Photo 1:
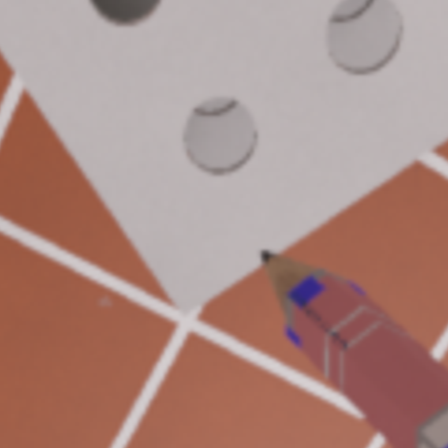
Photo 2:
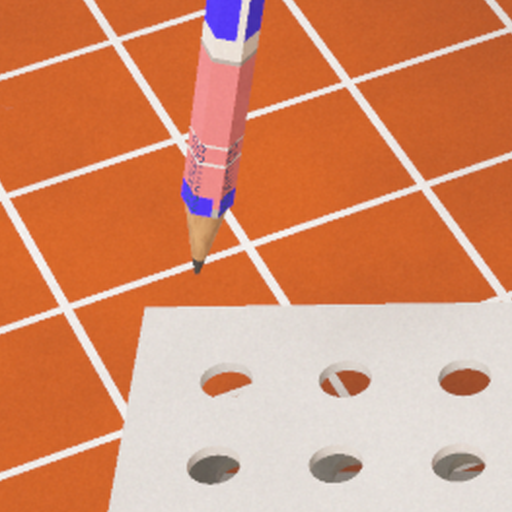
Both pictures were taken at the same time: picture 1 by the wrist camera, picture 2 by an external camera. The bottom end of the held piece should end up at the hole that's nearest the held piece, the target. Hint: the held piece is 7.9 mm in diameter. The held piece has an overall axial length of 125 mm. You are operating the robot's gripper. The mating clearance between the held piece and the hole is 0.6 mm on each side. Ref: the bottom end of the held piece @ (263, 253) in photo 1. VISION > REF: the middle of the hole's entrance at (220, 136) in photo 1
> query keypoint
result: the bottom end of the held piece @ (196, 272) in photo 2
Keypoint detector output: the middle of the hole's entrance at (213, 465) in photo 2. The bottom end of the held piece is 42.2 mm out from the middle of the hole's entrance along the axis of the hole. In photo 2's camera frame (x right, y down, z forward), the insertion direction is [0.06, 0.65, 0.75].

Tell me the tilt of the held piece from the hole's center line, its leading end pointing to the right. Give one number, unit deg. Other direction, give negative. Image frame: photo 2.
-12.0
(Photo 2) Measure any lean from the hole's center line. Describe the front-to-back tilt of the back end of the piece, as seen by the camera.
Leaning toward the camera
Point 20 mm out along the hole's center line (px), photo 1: (229, 194)
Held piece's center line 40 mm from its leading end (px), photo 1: (415, 403)
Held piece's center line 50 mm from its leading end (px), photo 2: (230, 38)
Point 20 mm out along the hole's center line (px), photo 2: (197, 377)
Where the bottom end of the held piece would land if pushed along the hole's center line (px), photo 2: (230, 464)
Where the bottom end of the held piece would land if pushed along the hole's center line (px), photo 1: (238, 122)
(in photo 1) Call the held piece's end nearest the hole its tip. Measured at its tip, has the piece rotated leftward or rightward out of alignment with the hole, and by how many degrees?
Leftward, 15.1°
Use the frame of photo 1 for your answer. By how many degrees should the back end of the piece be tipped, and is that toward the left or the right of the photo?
15.1°, toward the left.
